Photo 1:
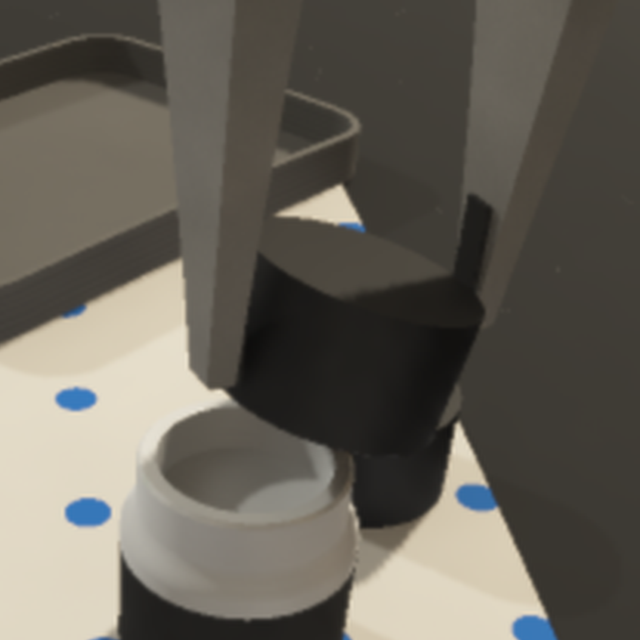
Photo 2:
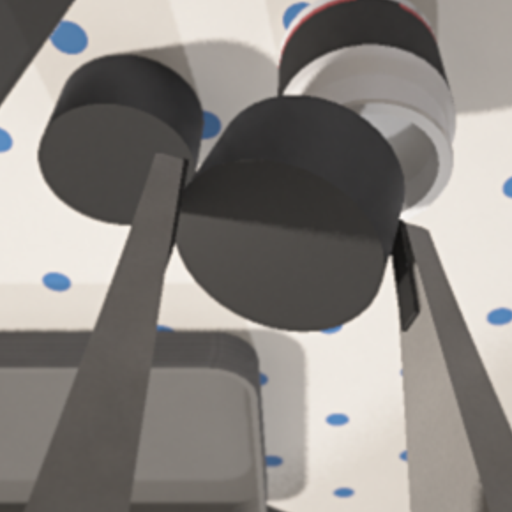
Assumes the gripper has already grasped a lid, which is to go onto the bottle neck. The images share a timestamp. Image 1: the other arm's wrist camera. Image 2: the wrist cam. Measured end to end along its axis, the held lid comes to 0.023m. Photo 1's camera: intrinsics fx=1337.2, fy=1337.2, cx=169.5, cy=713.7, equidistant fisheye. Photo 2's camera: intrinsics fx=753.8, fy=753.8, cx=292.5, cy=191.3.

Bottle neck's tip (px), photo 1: [245, 457]
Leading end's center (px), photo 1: [321, 393]
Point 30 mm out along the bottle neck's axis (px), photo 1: [258, 299]
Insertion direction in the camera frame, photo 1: [-0.03, 0.67, 0.74]
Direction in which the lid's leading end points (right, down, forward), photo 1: [-0.27, 0.74, 0.61]
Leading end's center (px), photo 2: [308, 180]
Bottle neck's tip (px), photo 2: [370, 170]
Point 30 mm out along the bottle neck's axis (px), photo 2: [381, 272]
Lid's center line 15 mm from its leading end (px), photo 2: [288, 224]
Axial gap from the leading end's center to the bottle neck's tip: 0.0085 m
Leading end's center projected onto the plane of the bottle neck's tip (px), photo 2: [307, 154]
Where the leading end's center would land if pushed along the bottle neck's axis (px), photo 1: [316, 435]
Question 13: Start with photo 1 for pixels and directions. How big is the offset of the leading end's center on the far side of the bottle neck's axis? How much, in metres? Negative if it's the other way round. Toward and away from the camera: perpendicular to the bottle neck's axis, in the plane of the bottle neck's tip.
0.0085
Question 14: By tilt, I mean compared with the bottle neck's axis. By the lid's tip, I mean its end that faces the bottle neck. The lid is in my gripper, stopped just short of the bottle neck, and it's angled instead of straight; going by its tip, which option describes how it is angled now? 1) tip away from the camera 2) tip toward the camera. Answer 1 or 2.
2
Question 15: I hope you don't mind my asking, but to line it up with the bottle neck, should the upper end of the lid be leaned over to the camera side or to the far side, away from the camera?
Camera side
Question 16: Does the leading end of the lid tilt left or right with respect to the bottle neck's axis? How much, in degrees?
13° left
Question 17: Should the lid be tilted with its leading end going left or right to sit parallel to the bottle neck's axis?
Right
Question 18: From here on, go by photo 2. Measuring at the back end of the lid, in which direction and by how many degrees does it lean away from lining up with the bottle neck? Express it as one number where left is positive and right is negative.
+15°
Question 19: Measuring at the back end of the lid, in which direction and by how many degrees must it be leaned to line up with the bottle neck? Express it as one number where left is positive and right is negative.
-15°
